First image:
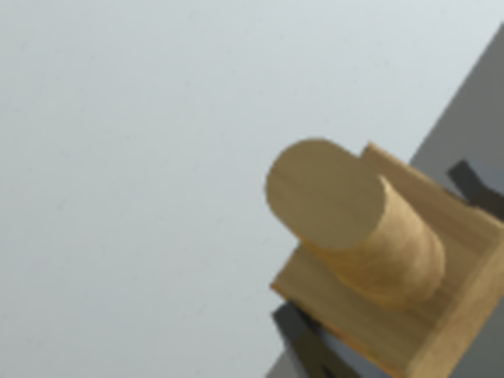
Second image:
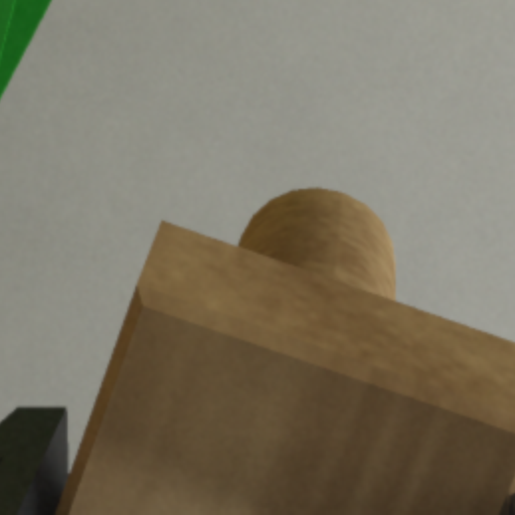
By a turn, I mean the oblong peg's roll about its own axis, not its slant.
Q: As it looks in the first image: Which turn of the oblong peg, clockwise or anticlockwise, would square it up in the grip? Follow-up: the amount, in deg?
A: 19° clockwise
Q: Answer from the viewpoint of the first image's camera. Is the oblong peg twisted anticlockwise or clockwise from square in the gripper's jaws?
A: Anticlockwise
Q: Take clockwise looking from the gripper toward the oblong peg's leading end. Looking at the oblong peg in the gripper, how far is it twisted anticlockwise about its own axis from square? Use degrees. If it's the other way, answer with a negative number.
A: -19
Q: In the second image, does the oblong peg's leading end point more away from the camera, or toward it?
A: Away
